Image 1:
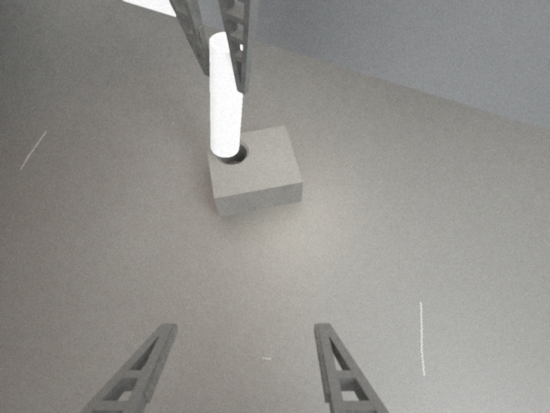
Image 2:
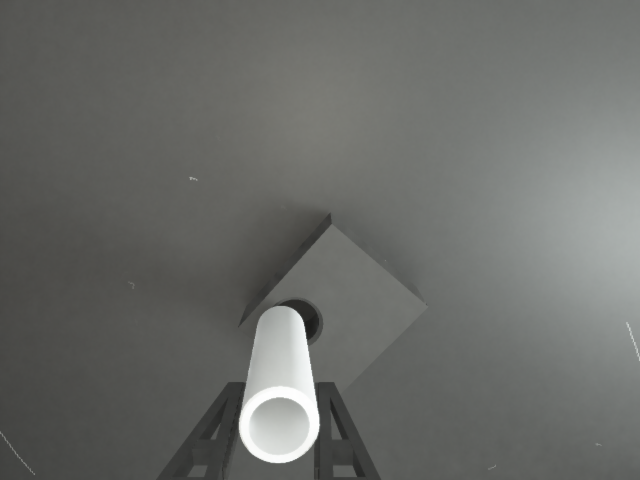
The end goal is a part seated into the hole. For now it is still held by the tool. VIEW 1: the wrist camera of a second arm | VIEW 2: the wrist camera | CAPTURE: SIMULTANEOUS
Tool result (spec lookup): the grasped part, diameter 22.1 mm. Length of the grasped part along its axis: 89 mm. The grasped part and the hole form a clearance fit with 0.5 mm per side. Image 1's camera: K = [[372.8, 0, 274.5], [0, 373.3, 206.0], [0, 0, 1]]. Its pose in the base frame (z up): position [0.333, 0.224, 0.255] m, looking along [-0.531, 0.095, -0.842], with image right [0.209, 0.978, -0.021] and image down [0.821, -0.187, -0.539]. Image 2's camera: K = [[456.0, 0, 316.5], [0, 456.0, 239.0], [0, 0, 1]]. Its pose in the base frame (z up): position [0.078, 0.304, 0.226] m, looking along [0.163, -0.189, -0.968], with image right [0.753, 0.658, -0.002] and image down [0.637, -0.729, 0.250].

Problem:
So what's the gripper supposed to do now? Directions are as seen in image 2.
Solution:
Tilt the part's tail end 3.1 deg to the left and 9.0 deg away from the viewer, pivoting on its tip. Shift the part 6 mm to the right and 2 mm toward the viewer. Then guide it straight in.
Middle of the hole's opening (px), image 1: (232, 151)
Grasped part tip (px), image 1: (224, 147)
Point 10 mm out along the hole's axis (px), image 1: (230, 143)
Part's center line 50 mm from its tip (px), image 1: (226, 95)
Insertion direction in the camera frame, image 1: [0.02, 0.54, 0.84]
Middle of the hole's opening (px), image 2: (294, 323)
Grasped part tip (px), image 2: (280, 328)
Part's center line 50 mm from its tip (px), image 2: (280, 370)
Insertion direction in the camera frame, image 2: [0.00, -0.25, 0.97]
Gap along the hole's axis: 3 mm
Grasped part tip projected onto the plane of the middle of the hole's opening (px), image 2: (281, 326)
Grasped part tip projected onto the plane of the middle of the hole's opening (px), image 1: (225, 149)
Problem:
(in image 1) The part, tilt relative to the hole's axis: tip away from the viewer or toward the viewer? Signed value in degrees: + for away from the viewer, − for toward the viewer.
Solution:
-2.3
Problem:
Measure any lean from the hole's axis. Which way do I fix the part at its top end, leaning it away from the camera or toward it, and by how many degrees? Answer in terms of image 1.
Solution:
Toward the camera, 2.3°
